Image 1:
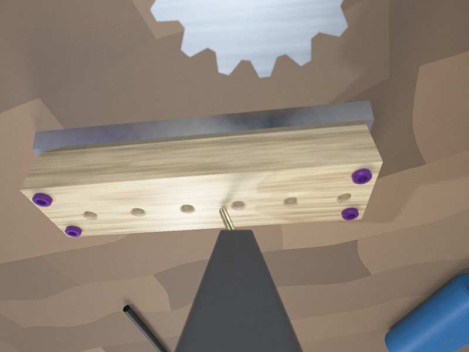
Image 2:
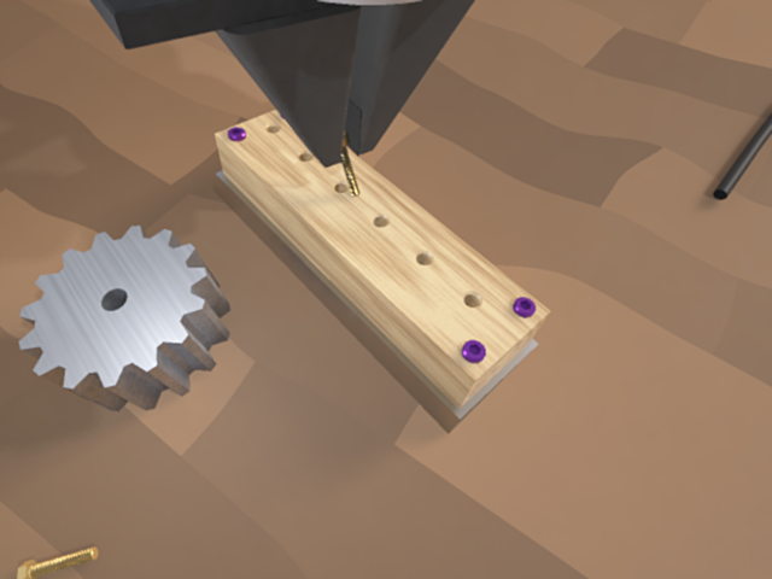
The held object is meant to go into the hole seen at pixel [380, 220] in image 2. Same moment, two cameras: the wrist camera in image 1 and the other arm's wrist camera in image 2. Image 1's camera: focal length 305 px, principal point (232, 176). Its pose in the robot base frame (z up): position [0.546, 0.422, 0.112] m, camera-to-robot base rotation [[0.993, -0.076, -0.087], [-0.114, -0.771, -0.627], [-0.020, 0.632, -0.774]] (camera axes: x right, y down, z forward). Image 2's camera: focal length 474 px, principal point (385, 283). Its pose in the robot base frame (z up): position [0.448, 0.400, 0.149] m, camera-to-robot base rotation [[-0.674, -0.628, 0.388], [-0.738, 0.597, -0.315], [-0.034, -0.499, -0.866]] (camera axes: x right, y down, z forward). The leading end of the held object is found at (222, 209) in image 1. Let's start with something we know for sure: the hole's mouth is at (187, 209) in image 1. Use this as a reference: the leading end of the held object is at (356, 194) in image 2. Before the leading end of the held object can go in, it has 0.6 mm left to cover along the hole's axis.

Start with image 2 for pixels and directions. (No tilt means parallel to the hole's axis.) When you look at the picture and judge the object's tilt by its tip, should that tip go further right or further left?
The tip should go further left.
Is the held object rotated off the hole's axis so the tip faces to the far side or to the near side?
Near side
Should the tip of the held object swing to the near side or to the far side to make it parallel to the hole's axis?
Far side
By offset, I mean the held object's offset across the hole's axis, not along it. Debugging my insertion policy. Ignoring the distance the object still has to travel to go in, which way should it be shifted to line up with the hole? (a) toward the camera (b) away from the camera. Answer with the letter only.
a
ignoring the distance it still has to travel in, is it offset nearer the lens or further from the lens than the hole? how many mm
further from the lens, 9.9 mm
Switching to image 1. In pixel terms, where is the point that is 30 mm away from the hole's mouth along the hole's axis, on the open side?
(178, 289)
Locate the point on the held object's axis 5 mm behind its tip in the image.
(226, 219)
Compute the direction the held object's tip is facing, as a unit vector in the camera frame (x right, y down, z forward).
[-0.33, -0.62, 0.72]
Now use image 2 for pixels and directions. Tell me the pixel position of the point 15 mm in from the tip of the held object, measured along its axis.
(343, 152)
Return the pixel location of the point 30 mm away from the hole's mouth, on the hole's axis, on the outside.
(390, 139)
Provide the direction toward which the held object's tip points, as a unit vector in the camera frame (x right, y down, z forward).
[0.22, 0.72, 0.66]
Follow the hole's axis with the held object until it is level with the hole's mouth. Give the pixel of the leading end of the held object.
(355, 195)
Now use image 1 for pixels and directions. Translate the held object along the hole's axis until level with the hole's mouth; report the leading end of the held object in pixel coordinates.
(222, 208)
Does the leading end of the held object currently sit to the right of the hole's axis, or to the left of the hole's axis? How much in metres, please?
Right, 0.0128 m
